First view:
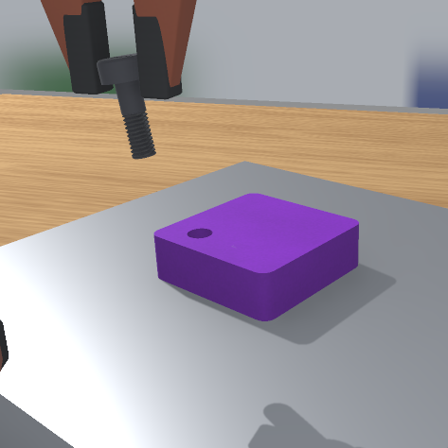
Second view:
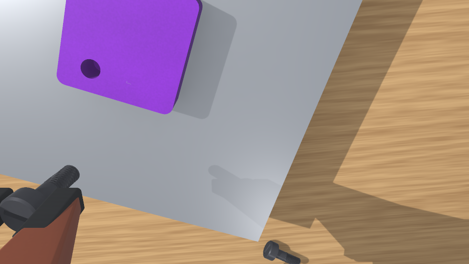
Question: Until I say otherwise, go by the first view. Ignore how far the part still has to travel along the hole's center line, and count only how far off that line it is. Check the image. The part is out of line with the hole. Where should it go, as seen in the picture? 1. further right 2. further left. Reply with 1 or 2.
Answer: 1

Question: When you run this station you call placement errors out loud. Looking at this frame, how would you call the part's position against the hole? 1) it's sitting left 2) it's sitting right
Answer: 1

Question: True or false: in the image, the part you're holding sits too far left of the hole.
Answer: True

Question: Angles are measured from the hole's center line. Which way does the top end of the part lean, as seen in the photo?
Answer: Left

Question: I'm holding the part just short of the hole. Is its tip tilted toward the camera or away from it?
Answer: Toward the camera.

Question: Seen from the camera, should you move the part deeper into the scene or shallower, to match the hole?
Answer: Deeper
